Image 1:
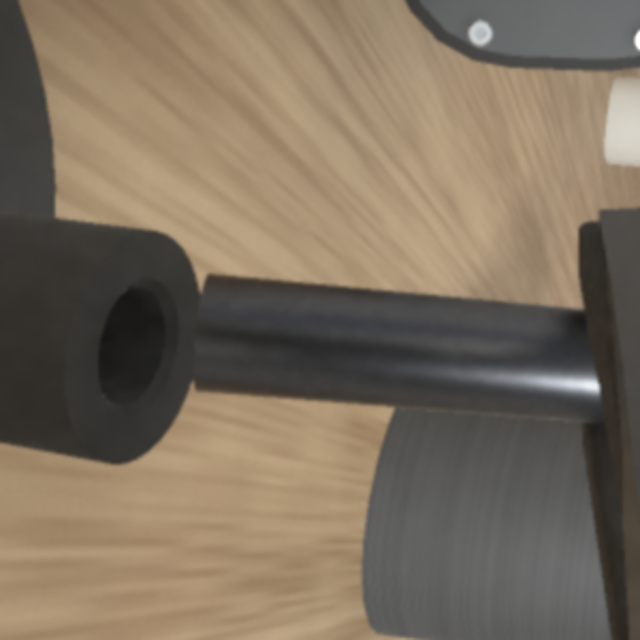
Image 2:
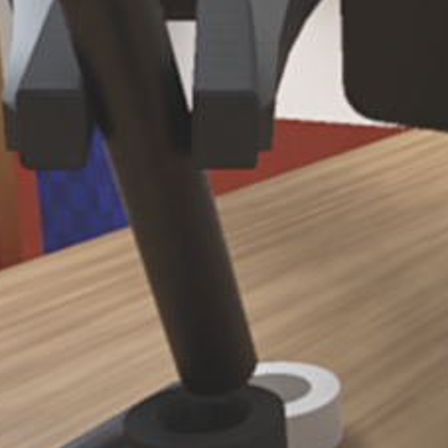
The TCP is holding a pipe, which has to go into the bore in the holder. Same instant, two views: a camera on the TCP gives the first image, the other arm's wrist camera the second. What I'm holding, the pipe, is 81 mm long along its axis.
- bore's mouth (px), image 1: (141, 347)
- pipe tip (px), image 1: (203, 332)
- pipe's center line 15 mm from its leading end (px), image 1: (406, 350)
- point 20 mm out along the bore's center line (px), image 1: (392, 387)
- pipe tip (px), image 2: (218, 367)
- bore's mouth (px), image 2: (204, 413)
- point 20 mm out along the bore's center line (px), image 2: (190, 236)
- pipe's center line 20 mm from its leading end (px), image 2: (174, 220)
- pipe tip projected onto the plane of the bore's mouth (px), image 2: (222, 413)
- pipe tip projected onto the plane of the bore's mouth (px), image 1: (139, 322)
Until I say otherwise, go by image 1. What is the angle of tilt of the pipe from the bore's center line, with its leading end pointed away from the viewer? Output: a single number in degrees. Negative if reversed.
-22
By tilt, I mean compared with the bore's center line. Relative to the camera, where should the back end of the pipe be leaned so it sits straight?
Toward the camera
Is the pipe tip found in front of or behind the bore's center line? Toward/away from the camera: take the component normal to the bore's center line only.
in front
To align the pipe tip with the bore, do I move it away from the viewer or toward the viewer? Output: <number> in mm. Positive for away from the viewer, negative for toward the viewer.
+0.8
